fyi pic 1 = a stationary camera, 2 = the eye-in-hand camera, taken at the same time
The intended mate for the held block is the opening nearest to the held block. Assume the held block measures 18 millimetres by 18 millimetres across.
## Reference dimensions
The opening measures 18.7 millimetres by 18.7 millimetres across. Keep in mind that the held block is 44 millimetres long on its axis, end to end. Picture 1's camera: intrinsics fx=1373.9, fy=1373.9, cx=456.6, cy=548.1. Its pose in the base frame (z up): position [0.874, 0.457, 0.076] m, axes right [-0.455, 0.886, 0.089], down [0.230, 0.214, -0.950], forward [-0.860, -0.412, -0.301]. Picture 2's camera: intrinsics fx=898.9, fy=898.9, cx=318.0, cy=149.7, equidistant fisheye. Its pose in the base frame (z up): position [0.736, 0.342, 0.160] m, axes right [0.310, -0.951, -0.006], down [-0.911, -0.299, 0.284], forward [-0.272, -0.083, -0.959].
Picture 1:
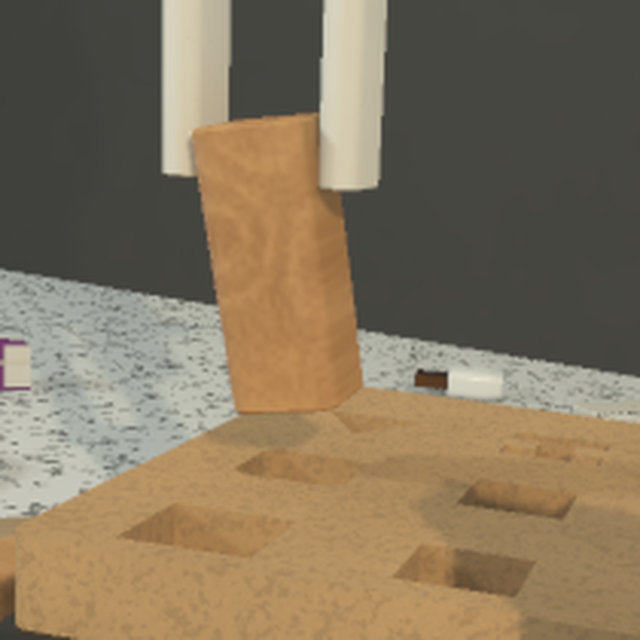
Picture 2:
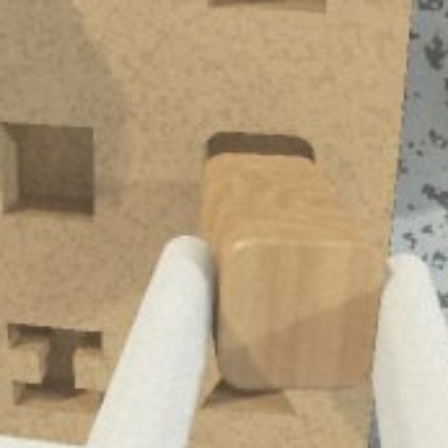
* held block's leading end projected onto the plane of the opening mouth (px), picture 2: [263, 187]

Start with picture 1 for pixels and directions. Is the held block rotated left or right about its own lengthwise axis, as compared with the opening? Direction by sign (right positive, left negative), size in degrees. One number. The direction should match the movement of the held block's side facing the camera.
-2
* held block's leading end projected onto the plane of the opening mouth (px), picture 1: [296, 466]
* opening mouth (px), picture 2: [257, 187]
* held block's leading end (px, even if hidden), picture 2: [258, 210]
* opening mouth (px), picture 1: [302, 466]
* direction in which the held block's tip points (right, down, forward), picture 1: [0.10, 0.93, 0.34]

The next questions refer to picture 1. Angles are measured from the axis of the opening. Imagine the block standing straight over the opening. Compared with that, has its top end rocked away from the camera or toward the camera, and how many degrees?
Toward the camera, 2 degrees.
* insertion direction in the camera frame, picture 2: [0.01, -0.28, 0.96]
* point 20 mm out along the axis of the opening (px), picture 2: [247, 231]
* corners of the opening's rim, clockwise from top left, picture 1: [228, 471], [269, 447], [372, 462], [339, 488]

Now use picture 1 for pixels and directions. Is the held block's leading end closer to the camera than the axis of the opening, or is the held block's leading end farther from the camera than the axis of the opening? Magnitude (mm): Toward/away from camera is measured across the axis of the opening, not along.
0.2 mm farther

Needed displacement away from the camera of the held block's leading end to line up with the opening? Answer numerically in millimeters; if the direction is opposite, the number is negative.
-0.2

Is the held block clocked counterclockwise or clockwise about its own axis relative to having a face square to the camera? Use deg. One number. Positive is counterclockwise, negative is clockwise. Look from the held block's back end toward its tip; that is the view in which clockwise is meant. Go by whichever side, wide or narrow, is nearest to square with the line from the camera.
-22
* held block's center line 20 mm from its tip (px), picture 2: [274, 250]
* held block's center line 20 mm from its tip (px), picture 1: [283, 276]
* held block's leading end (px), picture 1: [300, 399]
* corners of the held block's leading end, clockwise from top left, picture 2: [207, 154], [316, 160], [307, 263], [201, 260]

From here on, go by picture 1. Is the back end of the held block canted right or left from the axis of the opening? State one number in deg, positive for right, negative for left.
-11

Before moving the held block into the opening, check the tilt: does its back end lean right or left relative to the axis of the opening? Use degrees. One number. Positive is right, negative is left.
-11
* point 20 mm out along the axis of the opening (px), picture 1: [309, 347]
